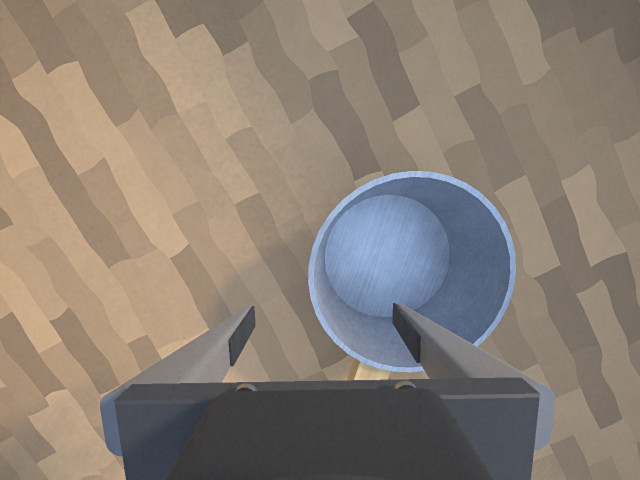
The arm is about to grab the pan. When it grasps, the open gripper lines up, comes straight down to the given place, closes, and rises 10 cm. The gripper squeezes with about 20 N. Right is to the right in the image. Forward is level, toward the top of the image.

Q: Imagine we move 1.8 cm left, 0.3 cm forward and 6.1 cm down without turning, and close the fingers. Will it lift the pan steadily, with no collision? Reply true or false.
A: true

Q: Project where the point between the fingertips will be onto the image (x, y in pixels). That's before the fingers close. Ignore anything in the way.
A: (297, 274)

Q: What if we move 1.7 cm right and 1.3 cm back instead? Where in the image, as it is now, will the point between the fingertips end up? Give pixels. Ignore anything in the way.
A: (358, 340)

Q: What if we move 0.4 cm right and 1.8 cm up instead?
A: (333, 333)

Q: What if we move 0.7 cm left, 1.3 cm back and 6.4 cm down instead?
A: (313, 293)

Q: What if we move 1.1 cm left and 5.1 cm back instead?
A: (301, 409)
